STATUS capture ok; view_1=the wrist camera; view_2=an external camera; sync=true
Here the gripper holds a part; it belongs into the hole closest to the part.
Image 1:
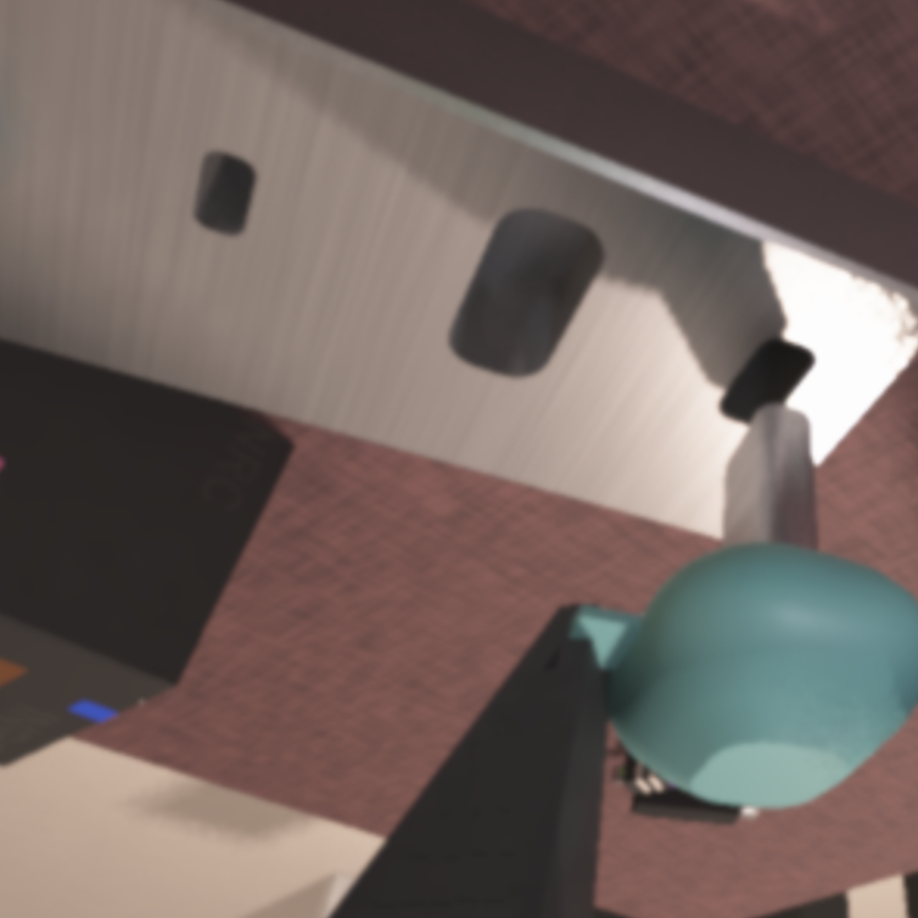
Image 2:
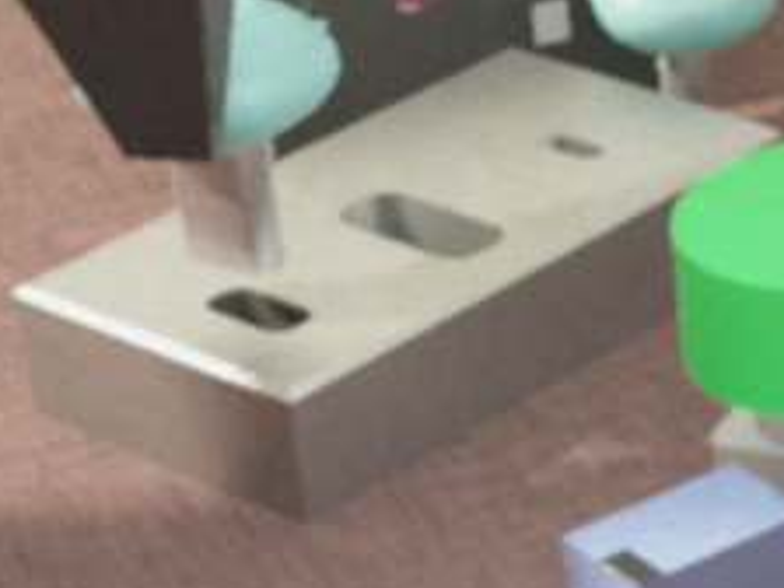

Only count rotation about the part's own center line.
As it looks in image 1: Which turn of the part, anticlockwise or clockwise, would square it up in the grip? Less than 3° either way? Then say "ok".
Anticlockwise
